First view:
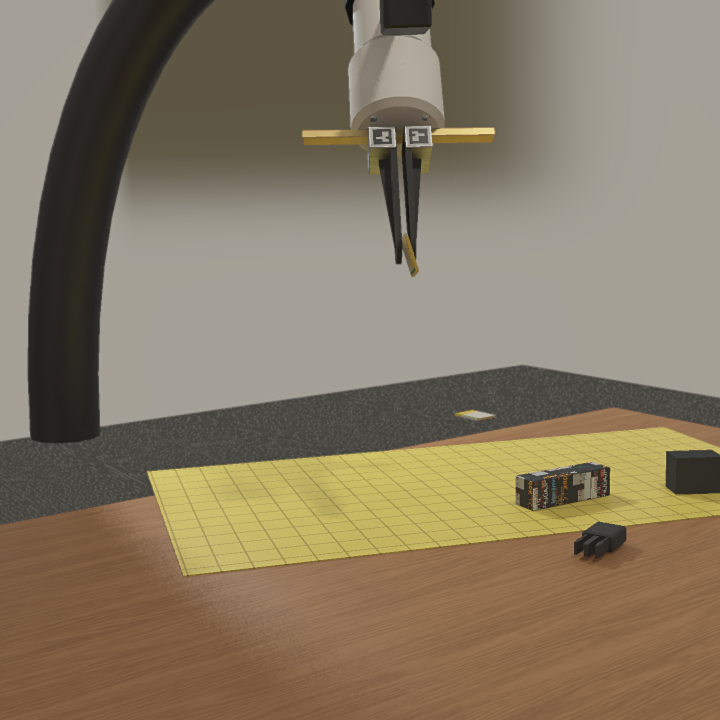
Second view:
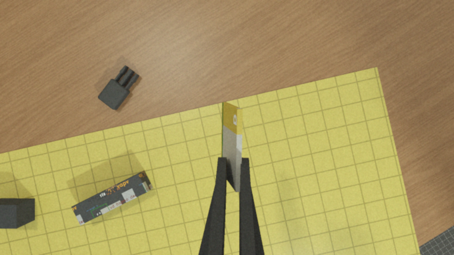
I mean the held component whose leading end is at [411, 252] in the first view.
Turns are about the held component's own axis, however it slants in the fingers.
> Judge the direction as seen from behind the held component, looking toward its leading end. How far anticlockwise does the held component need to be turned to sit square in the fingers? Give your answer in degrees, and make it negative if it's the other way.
+16
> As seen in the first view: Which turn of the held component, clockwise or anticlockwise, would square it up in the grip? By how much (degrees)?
Clockwise, 16 degrees
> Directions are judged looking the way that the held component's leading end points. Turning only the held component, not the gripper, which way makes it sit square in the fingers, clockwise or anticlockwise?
Anticlockwise
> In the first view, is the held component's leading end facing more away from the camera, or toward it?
Toward
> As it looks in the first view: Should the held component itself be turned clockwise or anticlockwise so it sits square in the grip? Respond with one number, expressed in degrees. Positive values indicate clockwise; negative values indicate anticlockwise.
+16
